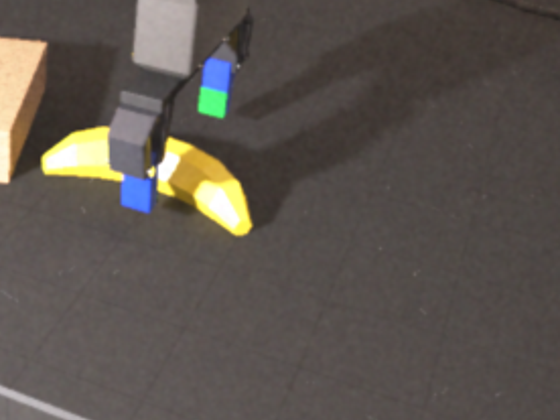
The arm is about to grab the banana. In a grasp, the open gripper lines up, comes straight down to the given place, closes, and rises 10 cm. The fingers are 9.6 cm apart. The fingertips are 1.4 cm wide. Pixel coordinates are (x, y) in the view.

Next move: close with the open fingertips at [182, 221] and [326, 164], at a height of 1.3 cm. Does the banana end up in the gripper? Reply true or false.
false
